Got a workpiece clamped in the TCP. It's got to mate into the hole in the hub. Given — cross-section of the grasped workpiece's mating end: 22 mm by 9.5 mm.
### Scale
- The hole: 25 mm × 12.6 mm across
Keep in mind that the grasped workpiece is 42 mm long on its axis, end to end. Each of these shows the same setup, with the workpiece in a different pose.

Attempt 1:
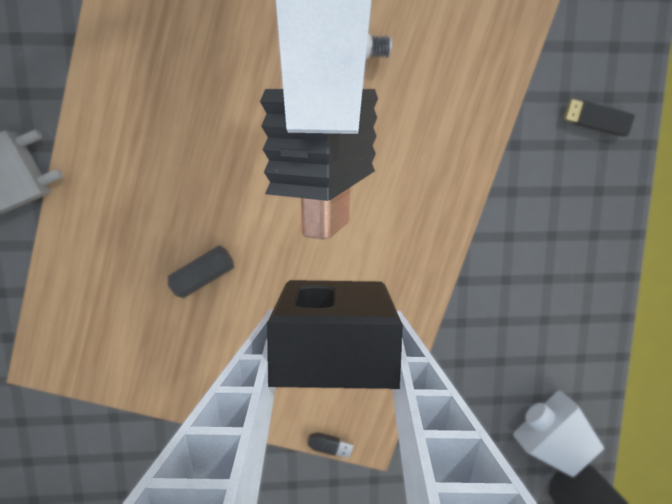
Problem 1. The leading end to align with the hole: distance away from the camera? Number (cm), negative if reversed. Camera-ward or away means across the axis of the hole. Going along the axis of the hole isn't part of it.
0.66
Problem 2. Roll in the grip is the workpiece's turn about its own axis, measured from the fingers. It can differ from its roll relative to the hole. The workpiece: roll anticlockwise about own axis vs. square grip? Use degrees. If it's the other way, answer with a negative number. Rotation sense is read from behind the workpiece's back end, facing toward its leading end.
-21
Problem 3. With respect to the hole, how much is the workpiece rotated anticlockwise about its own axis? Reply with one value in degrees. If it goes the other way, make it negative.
-20
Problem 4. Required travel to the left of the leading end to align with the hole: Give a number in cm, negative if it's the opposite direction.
0.35
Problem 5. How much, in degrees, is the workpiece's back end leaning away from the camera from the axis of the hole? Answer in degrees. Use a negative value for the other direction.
-11
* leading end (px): (326, 228)
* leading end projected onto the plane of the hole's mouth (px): (326, 301)
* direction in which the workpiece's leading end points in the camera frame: [-0.01, 0.93, 0.37]
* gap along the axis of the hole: 2.45 cm

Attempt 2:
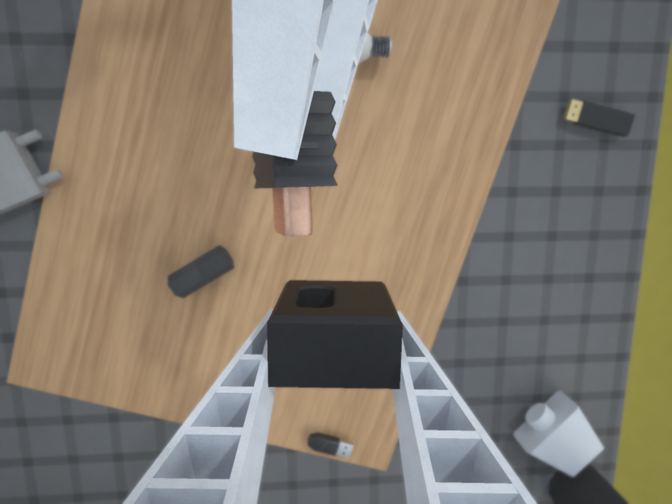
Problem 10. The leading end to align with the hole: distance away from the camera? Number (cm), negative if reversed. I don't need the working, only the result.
-0.08
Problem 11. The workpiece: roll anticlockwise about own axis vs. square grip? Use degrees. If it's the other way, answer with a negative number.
27
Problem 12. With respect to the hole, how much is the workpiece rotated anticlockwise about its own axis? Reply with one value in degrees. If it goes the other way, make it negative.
18
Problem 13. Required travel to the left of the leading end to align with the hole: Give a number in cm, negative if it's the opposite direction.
-0.78
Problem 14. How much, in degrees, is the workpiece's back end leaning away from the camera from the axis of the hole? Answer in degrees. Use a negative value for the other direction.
2
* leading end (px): (292, 232)
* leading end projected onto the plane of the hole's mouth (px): (293, 295)
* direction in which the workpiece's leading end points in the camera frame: [0.03, 0.99, 0.15]
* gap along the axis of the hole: 2.18 cm

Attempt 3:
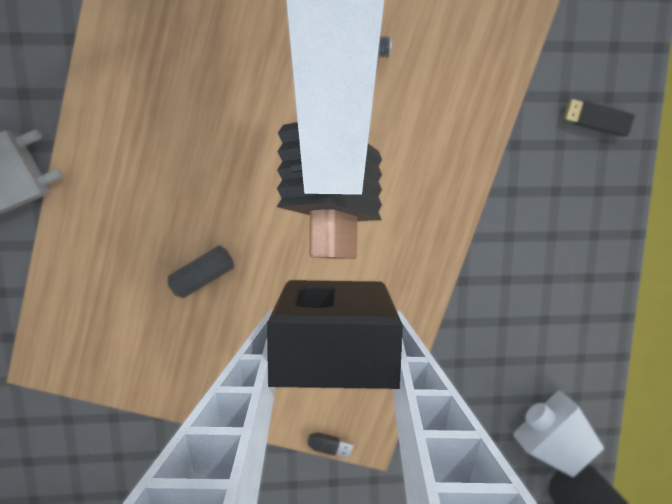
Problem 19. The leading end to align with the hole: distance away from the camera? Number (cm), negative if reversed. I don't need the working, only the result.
-0.18
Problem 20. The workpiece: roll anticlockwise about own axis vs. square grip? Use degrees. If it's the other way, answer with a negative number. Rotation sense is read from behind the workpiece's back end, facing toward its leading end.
-27
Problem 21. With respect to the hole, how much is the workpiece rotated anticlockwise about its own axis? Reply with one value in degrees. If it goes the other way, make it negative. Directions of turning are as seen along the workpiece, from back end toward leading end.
-27
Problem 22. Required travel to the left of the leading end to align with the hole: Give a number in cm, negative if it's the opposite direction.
0.63
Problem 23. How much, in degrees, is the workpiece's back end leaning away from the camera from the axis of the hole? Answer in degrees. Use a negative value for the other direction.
13
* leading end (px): (334, 258)
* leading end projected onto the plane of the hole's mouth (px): (333, 294)
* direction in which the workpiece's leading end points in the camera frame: [-0.01, 1.00, -0.05]
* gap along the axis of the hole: 1.31 cm

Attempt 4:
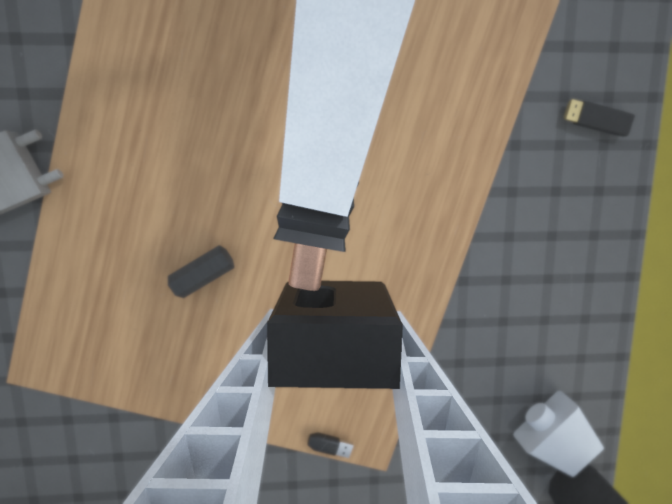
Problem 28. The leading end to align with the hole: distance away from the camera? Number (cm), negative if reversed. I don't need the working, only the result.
1.30
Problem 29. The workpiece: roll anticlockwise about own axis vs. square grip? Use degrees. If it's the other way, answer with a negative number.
0
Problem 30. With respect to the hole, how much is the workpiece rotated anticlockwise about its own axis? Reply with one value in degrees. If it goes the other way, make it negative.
0
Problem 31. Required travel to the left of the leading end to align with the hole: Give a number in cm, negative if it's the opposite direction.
-0.32
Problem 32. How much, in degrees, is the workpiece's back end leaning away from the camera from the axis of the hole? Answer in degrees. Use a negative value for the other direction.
-2
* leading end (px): (305, 279)
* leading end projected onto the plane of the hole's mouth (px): (305, 307)
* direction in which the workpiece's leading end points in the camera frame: [-0.18, 0.96, 0.20]
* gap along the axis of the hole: 0.92 cm
